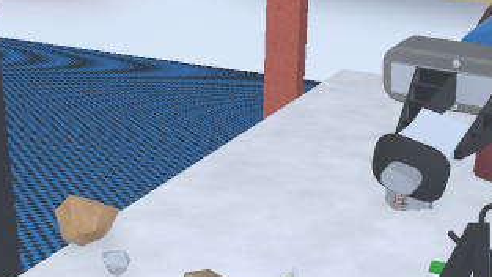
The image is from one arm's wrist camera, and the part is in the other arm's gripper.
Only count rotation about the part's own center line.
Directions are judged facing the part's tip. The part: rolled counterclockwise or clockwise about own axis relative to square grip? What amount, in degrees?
clockwise, 11 degrees
